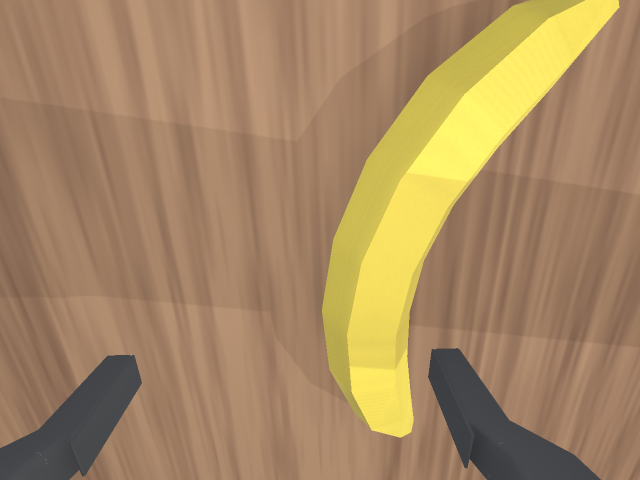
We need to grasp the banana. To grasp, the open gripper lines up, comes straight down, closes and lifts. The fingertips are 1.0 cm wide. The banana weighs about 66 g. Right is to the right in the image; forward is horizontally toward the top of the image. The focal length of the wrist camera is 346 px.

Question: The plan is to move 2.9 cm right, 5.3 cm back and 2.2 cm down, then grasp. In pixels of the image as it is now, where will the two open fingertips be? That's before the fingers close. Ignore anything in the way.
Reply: (269, 435) and (471, 430)

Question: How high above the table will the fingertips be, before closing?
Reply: 1.4 cm

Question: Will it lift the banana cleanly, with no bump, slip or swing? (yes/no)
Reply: no
